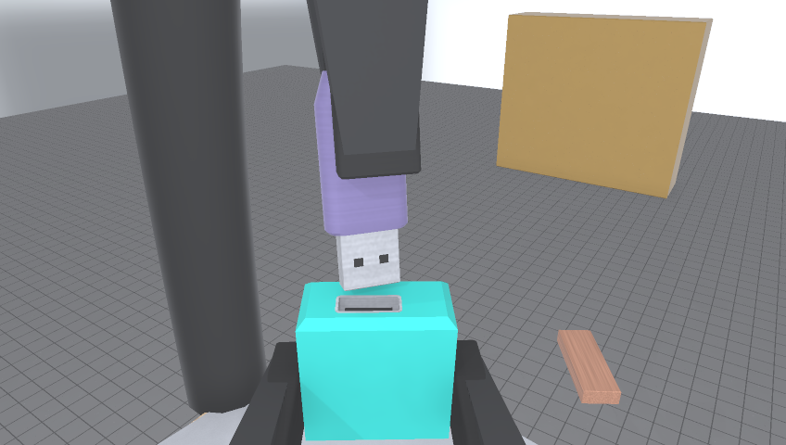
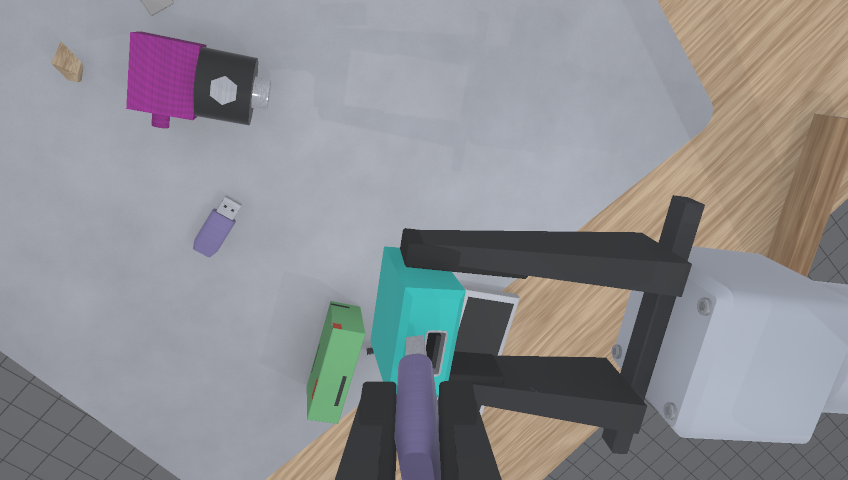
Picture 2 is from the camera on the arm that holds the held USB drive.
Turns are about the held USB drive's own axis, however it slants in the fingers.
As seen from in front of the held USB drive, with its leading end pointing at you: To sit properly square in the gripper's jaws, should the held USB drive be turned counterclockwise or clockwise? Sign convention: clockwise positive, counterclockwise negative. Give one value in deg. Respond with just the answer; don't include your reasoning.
-7

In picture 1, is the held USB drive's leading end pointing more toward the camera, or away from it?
away
